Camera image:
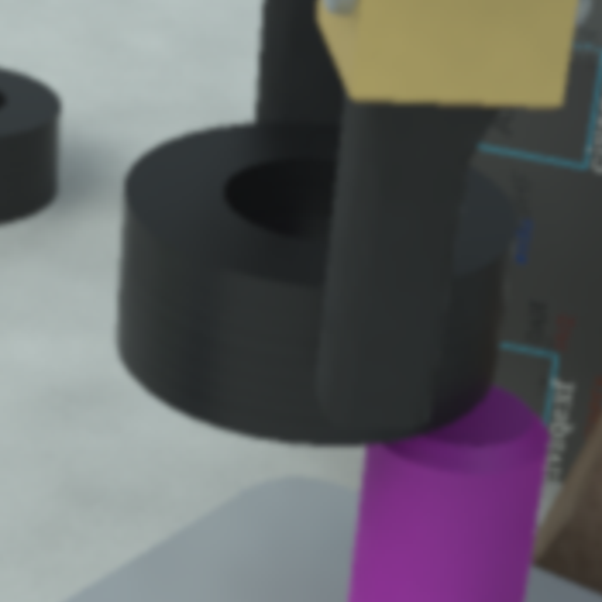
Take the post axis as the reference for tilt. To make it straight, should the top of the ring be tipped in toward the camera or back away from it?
It should be tipped 2 degrees back away from the camera.

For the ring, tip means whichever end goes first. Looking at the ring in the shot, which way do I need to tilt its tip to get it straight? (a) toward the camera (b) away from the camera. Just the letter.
a

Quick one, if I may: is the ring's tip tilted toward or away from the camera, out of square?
Away

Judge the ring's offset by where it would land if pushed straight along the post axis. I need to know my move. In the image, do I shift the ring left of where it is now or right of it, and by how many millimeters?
Right of it, 16.2 mm

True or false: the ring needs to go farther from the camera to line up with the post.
False

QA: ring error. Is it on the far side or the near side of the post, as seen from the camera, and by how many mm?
Far side, 8.1 mm
